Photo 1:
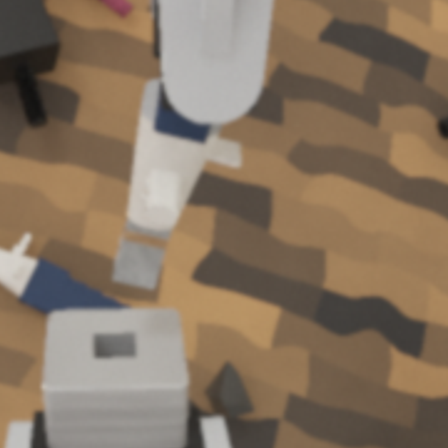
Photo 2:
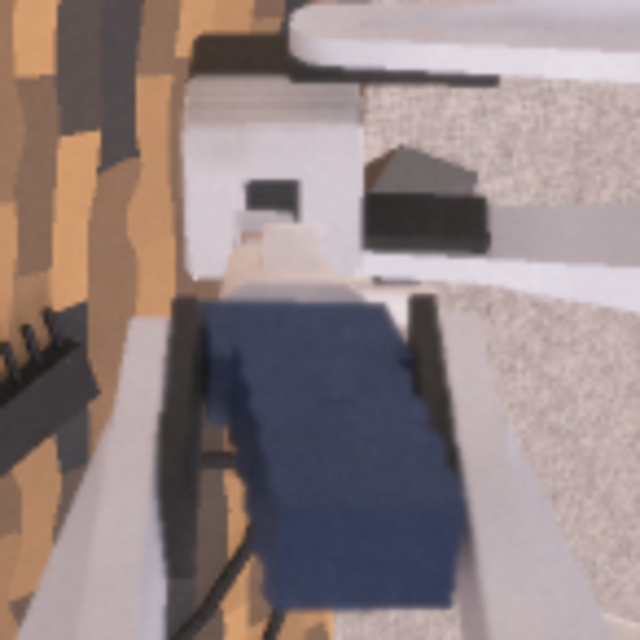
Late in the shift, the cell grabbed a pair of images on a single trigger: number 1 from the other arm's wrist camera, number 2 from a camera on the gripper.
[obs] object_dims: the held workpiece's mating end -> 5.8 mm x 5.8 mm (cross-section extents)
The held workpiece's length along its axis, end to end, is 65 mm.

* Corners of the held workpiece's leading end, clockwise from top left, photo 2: [234, 209], [290, 211], [286, 263], [231, 262]

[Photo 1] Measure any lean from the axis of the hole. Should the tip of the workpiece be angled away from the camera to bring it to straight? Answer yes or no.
no

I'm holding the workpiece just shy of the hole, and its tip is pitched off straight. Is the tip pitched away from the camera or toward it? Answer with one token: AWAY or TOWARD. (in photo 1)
AWAY
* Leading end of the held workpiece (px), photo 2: [261, 236]
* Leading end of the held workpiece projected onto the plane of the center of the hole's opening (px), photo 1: [134, 340]
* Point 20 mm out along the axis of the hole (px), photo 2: [271, 307]
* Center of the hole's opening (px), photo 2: [272, 204]

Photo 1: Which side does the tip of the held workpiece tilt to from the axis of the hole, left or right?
Left

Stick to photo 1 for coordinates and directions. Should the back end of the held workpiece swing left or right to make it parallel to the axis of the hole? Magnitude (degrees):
Left, 13 degrees
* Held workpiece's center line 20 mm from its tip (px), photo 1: [169, 149]
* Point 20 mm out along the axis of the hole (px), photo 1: [112, 220]

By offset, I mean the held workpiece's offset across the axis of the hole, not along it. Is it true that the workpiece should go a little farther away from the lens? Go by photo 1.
No

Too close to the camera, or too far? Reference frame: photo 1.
Too far.
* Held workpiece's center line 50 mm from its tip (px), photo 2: [333, 455]
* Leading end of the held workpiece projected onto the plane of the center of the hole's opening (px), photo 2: [262, 182]
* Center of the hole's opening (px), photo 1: [114, 345]
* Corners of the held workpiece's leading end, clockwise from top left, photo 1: [116, 256], [156, 265], [153, 290], [111, 280]
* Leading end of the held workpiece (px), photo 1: [134, 273]
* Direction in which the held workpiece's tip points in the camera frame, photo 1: [-0.26, 0.72, 0.64]

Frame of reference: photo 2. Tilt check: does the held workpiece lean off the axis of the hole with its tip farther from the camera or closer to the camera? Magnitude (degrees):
Farther, 13 degrees

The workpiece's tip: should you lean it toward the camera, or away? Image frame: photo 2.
toward
